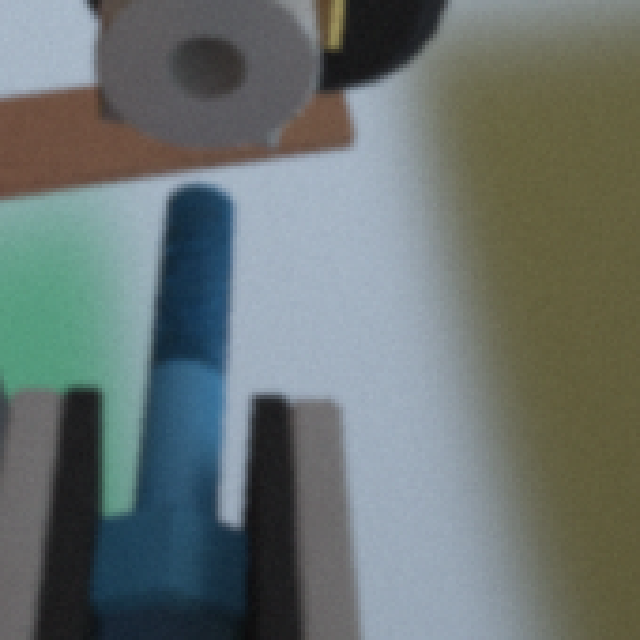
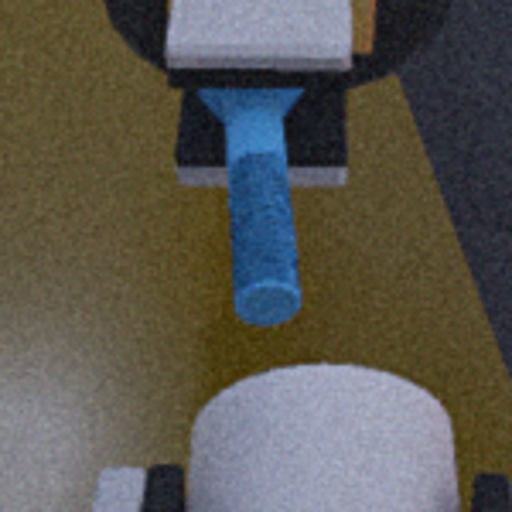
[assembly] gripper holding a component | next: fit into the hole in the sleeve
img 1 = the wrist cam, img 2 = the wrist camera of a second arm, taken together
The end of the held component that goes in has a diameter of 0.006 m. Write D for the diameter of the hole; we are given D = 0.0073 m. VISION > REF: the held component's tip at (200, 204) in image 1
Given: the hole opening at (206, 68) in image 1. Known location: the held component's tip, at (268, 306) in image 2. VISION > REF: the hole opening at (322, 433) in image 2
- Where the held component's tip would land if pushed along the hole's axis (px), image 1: (202, 107)
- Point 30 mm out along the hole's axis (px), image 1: (200, 367)

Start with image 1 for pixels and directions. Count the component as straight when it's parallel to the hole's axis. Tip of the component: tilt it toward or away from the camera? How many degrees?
Away, 6°

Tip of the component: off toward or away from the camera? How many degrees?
Toward, 6°
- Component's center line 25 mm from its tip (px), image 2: (252, 104)
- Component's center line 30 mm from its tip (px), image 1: (168, 605)
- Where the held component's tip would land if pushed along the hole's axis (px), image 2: (263, 434)
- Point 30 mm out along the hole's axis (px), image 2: (319, 141)

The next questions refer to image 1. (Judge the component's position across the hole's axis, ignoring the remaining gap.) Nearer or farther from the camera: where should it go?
nearer

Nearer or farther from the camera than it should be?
farther

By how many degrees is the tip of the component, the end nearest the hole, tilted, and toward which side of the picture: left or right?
3° to the right

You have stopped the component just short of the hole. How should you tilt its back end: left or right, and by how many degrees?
Right, 3°

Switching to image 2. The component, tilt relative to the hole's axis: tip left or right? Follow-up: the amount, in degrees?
Right, 6°

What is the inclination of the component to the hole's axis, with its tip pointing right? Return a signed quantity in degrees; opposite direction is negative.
6
